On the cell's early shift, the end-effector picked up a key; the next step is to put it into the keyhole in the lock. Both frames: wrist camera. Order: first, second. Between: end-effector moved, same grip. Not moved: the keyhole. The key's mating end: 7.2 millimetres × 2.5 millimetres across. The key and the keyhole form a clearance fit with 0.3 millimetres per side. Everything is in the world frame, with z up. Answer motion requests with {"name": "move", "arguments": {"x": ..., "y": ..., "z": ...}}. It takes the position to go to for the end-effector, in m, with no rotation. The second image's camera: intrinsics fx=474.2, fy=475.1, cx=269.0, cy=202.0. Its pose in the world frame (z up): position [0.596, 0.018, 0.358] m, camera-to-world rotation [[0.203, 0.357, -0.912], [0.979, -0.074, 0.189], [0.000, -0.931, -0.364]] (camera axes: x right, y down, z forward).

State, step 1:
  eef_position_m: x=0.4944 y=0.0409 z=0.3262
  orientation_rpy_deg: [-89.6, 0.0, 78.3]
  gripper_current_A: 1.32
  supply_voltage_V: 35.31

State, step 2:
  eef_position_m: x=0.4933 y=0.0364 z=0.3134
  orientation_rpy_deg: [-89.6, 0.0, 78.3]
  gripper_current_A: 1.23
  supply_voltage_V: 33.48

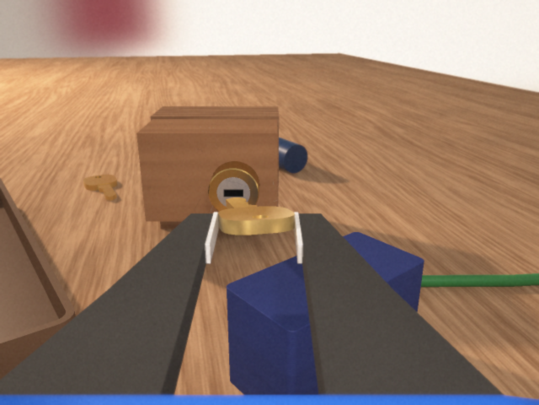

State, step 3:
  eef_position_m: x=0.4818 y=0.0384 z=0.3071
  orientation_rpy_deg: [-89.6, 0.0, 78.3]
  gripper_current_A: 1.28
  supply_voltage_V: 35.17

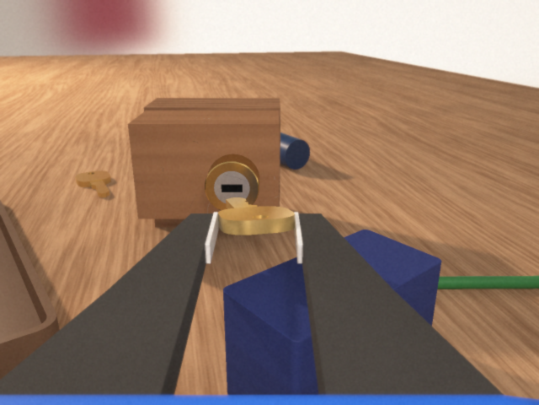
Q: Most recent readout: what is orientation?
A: [-89.6, 0.0, 78.3]
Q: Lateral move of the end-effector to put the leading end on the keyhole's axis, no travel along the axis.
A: {"name": "move", "arguments": {"x": 0.4812, "y": 0.0357, "z": 0.3045}}
